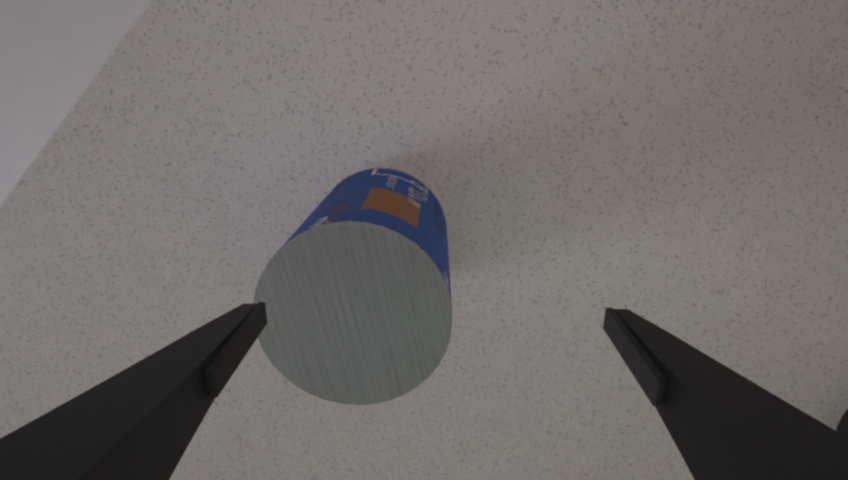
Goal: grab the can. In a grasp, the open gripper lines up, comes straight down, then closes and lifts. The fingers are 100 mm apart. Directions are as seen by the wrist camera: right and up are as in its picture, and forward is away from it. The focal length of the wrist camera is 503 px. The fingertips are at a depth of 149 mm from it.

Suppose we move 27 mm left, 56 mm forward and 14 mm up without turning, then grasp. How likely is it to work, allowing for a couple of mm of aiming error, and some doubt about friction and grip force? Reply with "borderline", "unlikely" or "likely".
likely

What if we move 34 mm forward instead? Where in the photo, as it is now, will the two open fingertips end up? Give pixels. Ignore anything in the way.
(295, 299) and (570, 303)

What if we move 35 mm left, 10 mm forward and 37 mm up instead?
(165, 192) and (479, 196)
